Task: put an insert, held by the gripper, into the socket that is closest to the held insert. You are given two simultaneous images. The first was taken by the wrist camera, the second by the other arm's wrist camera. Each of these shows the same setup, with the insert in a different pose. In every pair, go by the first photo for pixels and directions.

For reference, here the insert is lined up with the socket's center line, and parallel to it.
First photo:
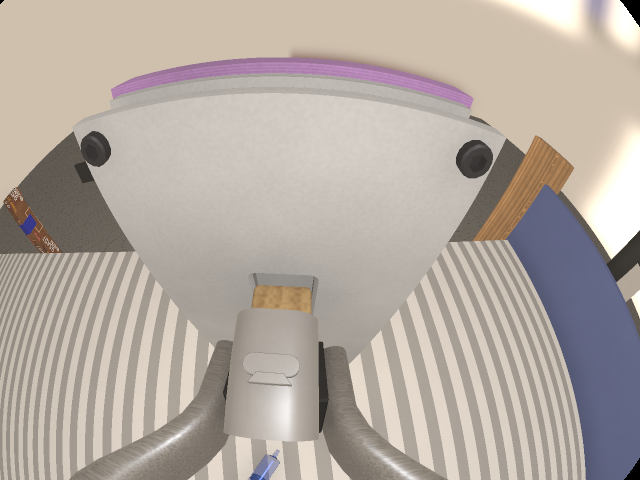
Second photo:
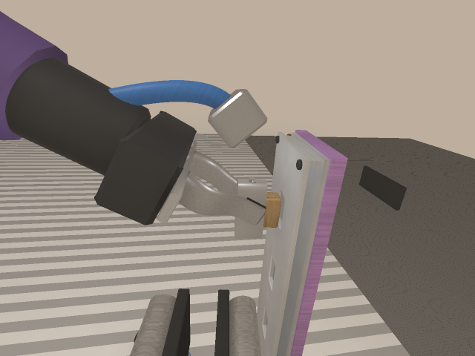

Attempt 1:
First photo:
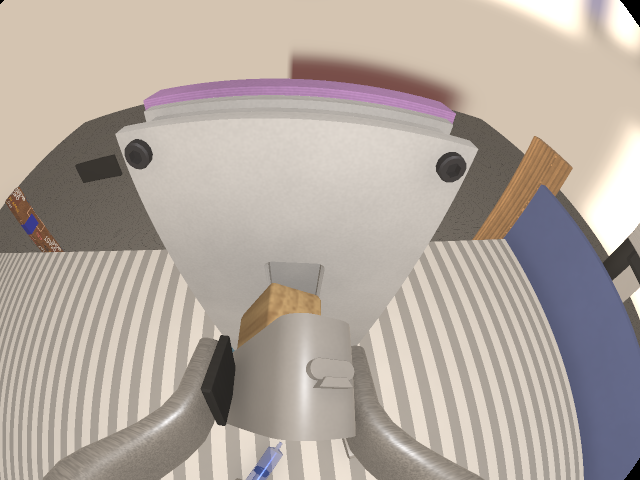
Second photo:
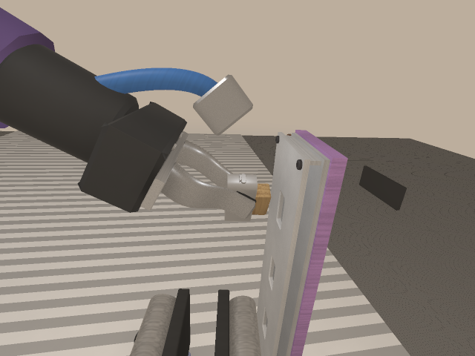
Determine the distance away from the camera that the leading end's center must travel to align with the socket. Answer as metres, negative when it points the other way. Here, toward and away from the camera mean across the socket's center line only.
0.0067

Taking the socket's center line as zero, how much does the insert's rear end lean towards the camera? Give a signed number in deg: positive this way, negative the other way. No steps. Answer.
0
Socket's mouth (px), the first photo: (294, 288)
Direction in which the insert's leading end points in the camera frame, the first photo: [0.00, -0.76, 0.65]
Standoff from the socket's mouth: 0.0107 m

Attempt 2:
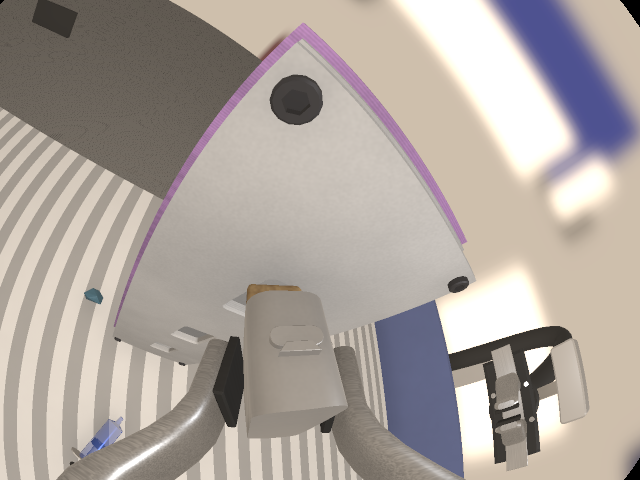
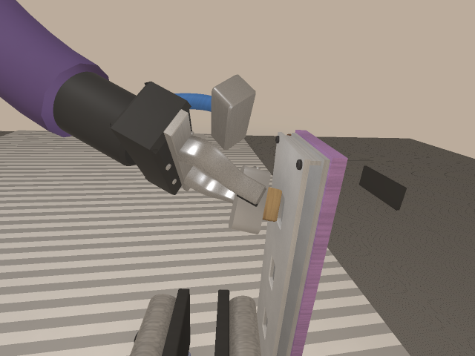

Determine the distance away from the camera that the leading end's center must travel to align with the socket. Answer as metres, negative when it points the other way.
0.0030

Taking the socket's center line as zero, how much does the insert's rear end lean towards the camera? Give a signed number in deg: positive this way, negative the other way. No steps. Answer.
11
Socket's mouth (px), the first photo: (265, 304)
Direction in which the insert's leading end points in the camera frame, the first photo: [-0.18, -0.65, 0.74]
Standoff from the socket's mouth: 0.0035 m

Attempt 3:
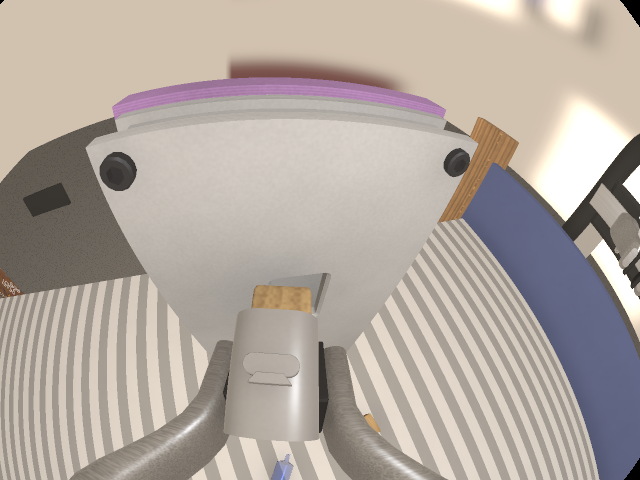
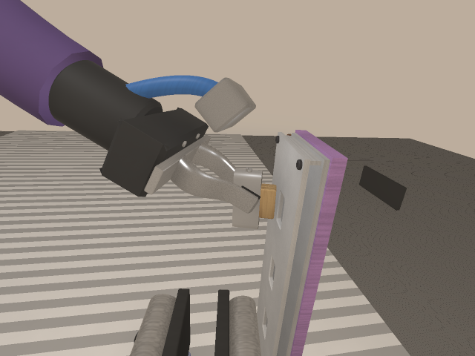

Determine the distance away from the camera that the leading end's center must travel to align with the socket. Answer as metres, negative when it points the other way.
0.0055
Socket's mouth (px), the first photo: (297, 301)
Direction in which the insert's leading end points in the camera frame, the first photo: [0.00, -0.76, 0.65]
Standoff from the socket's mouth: 0.0038 m

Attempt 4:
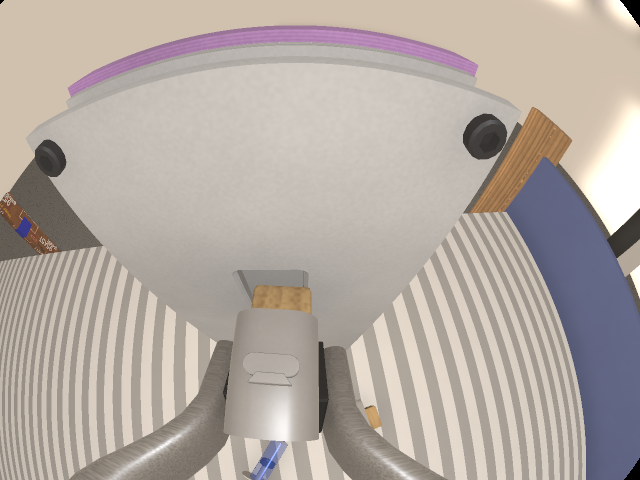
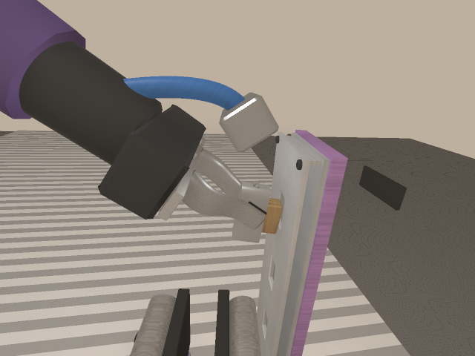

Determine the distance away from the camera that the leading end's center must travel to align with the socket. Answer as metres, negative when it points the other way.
-0.0049

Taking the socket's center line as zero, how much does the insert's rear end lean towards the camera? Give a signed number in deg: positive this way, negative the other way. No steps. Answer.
6
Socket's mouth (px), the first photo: (274, 295)
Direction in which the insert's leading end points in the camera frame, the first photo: [0.00, -0.76, 0.65]
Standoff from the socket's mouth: 0.0017 m
